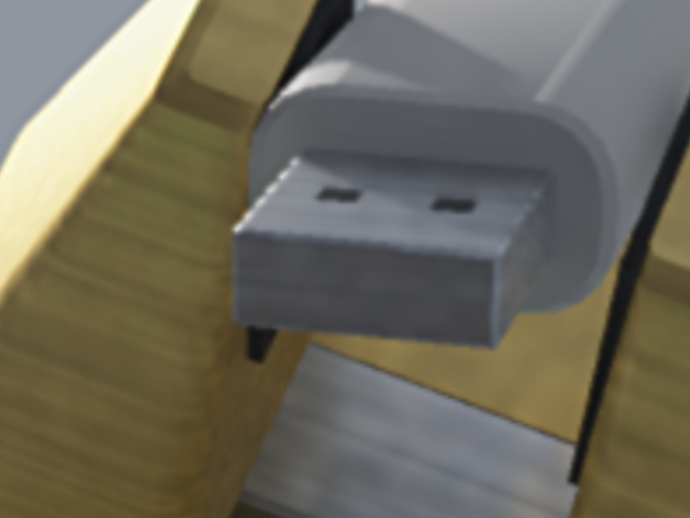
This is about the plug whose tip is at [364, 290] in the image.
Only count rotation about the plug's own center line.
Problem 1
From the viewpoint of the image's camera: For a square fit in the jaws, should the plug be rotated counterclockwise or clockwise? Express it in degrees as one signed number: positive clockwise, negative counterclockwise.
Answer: 17

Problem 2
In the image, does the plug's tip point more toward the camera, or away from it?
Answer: toward

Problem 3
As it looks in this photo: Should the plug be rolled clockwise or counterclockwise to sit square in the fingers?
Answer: clockwise

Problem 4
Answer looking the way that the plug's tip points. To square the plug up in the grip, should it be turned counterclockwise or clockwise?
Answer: counterclockwise
